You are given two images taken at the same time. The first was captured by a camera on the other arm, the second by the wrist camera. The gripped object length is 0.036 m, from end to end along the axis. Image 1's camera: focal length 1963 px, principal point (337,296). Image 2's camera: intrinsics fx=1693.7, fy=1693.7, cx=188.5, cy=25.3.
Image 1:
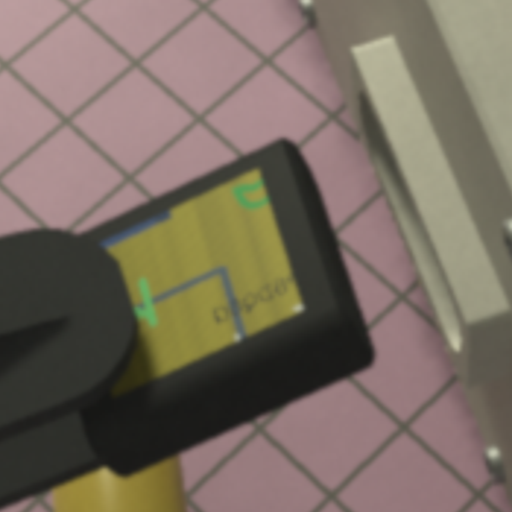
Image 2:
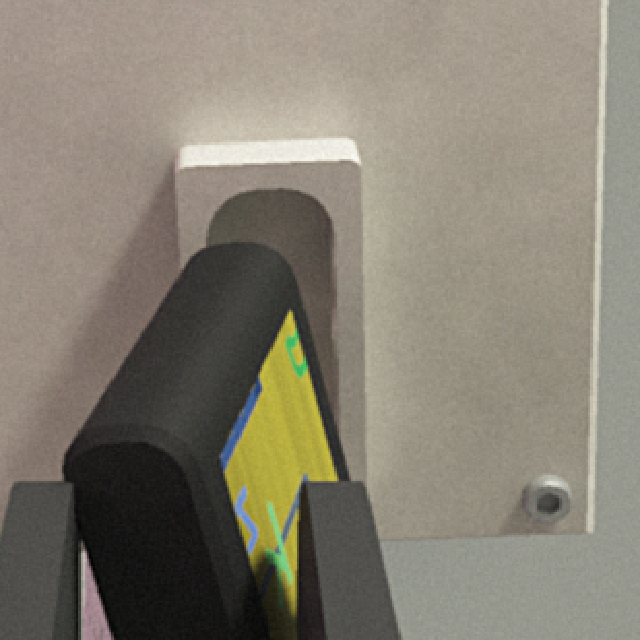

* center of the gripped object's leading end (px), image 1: (333,245)
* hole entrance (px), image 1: (408,218)
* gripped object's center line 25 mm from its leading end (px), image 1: (157,326)
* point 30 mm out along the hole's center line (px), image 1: (183,292)
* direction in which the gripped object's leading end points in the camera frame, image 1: [0.90, -0.41, -0.14]
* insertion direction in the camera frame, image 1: [0.94, -0.31, 0.11]
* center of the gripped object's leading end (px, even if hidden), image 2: (275,404)
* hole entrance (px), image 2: (274,354)
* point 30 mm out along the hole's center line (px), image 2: (291,519)
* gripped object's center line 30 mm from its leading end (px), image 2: (193,586)
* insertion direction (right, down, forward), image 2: [0.00, -0.29, 0.96]
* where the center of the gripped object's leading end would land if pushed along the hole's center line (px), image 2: (270,354)
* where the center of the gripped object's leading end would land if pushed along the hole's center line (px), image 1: (408,220)
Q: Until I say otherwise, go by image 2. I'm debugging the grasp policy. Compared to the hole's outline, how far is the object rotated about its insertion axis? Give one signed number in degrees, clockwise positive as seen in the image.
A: -13°
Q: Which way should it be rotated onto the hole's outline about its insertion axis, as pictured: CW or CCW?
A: CW
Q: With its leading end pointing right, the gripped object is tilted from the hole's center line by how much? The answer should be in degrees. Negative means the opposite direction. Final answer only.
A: 16
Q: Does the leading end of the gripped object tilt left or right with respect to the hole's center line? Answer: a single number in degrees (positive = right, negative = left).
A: 16
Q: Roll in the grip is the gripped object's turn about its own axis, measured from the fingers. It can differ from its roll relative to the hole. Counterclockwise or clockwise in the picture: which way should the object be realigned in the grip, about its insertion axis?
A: clockwise
